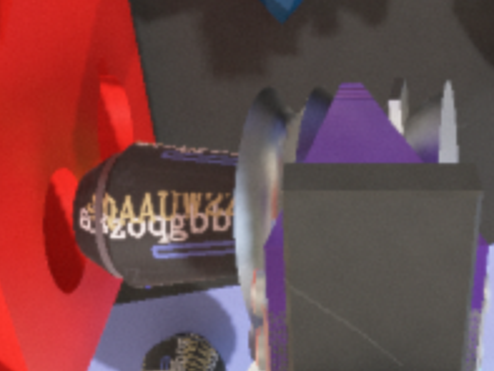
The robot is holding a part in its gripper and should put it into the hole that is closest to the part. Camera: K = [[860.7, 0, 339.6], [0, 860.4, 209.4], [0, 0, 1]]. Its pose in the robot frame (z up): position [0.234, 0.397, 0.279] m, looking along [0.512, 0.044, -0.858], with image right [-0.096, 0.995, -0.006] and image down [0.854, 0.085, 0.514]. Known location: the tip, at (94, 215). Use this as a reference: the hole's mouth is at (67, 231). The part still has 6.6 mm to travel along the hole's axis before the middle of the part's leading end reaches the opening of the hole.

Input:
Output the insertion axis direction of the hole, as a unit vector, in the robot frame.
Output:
[0.15, -0.99, 0.00]
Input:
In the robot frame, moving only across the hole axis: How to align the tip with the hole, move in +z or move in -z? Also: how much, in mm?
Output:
+z, 2.3 mm
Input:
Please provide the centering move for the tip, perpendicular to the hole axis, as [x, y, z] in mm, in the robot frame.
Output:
[2.7, 0.4, 2.3]
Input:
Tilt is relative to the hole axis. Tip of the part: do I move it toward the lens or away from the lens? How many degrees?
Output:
Toward the lens, 10°
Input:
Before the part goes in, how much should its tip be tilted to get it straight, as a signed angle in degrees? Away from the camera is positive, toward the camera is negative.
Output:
-10°
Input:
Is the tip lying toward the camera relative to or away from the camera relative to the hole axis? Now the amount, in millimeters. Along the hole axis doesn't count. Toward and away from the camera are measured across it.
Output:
away, 0.6 mm
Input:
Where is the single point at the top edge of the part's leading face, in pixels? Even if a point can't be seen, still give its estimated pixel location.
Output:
(94, 170)
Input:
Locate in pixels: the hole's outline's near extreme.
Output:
(43, 232)
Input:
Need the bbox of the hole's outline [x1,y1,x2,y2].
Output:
[43, 168, 87, 294]
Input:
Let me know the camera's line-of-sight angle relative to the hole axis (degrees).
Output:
70°
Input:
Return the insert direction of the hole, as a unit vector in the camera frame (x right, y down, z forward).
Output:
[-1.00, 0.05, 0.04]
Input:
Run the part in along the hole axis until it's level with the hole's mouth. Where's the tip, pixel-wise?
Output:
(67, 216)
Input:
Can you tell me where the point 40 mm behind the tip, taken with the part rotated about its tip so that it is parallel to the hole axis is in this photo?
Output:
(261, 207)
